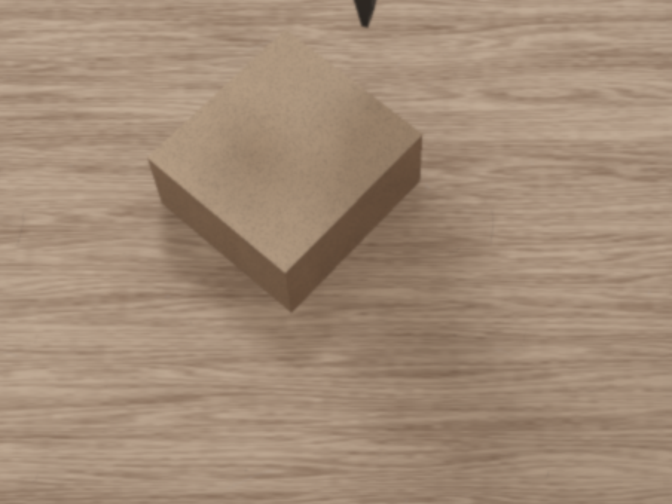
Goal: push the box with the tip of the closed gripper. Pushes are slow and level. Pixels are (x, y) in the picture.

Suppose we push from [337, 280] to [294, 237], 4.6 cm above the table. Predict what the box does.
It slides, and turns clockwise by about 10° (seen from above).
